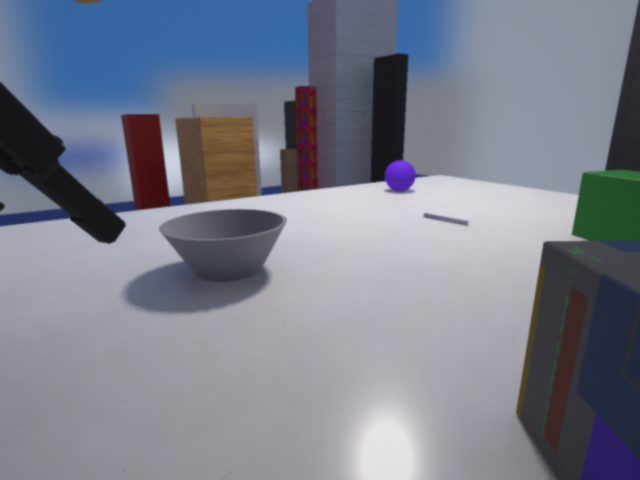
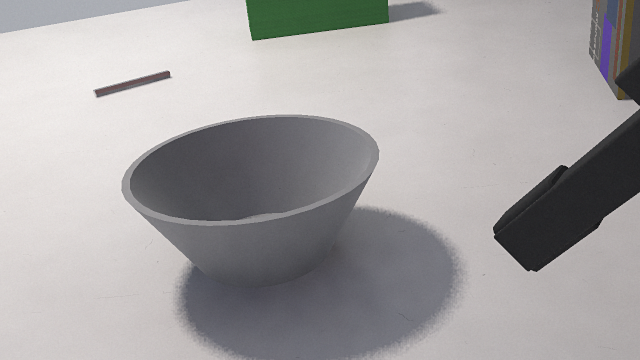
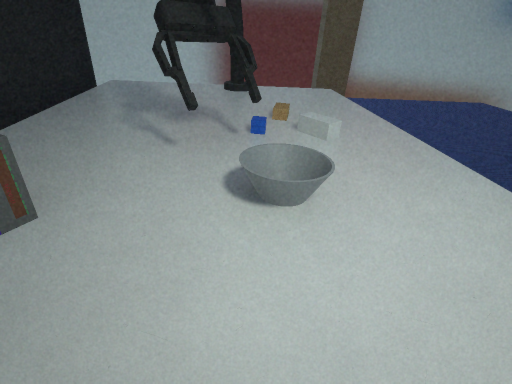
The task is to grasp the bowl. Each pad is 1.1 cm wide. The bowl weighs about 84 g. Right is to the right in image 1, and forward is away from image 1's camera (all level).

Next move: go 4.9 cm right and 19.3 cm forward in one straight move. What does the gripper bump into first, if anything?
Nothing
